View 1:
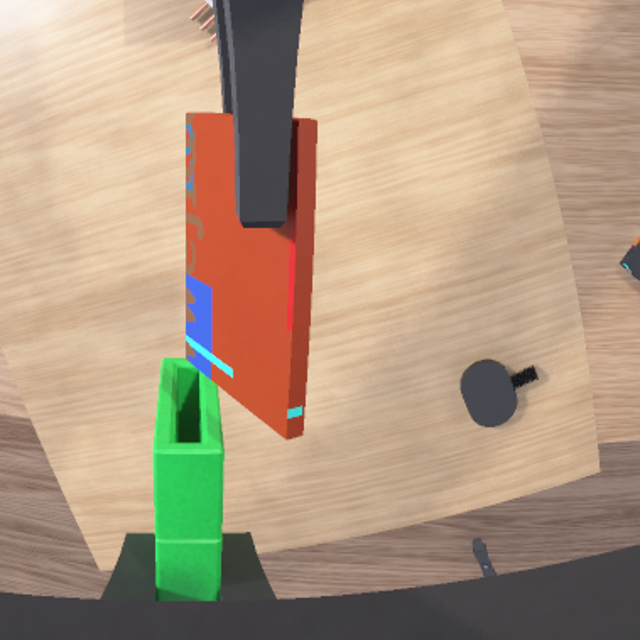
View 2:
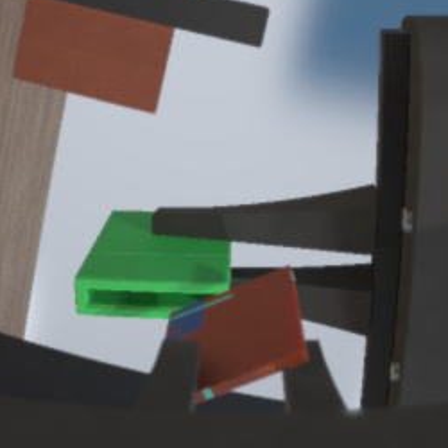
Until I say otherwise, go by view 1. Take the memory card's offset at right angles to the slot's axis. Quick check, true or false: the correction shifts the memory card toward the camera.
False

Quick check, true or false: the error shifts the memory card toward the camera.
True

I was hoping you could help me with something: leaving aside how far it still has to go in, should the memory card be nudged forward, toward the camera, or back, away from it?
back

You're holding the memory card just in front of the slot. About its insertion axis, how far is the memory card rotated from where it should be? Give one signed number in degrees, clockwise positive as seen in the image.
-25°

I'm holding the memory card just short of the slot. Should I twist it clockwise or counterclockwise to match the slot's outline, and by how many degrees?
Clockwise, 25 degrees.

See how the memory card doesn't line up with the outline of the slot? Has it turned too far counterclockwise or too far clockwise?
counterclockwise

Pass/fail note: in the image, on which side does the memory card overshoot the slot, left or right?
Right

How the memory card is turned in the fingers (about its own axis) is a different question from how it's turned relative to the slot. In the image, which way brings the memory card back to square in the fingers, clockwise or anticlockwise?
clockwise

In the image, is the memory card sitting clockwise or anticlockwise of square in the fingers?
anticlockwise

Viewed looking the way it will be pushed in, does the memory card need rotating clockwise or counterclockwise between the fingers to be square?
clockwise
